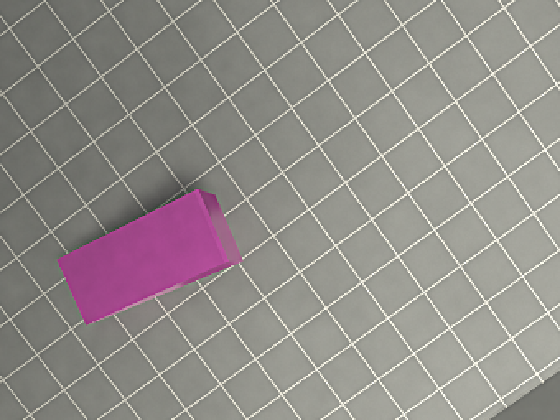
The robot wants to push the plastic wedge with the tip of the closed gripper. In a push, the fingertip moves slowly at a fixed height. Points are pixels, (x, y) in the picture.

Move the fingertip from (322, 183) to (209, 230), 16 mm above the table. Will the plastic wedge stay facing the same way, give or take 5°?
Yes.
